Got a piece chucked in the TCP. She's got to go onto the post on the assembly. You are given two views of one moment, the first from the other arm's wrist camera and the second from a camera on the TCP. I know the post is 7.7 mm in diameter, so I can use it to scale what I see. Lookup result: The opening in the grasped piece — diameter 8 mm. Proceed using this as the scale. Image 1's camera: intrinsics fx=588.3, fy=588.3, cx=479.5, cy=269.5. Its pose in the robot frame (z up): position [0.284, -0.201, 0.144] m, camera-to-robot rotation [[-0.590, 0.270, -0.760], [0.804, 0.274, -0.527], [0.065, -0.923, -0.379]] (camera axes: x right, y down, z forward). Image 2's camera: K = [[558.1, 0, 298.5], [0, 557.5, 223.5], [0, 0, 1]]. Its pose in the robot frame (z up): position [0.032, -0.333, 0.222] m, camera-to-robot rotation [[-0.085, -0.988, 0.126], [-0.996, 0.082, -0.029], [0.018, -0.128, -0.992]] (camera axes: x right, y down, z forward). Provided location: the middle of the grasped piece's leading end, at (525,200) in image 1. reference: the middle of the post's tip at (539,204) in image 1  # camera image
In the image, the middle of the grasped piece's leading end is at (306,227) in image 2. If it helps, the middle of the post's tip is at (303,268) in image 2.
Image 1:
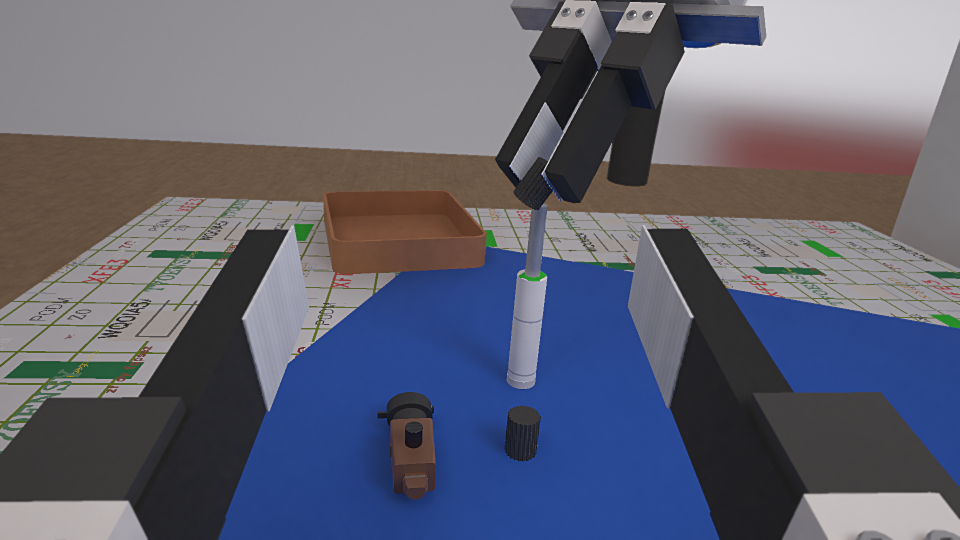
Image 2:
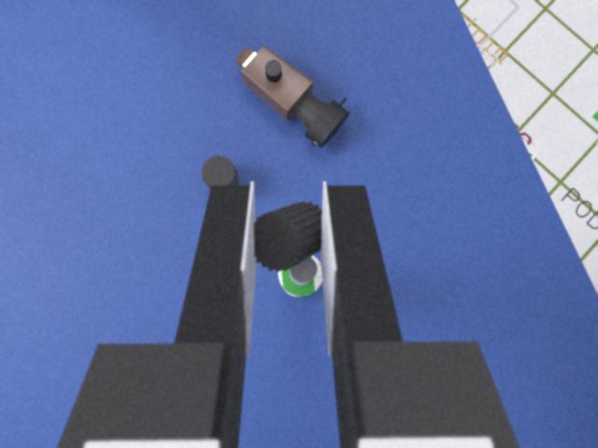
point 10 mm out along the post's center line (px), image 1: (542,184)
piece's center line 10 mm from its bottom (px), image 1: (538,183)
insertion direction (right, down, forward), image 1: [-0.07, 0.92, 0.38]
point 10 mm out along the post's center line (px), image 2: (304,266)
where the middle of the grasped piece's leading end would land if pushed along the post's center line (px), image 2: (306,229)
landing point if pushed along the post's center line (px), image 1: (525,208)
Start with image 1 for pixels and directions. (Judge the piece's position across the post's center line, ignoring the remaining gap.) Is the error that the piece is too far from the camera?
No
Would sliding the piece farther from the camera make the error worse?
No
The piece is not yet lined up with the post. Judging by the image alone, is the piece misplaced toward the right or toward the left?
Toward the left
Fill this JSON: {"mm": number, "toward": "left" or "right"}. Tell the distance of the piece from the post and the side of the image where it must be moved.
{"mm": 6.8, "toward": "right"}
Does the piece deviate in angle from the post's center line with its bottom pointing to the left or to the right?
left
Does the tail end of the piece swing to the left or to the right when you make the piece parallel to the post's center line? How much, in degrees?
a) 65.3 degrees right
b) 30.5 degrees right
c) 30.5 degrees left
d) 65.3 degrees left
c
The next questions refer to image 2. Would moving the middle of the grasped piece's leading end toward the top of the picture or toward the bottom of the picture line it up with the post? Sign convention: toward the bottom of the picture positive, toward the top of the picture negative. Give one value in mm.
11.0
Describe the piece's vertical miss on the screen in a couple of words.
Too far up
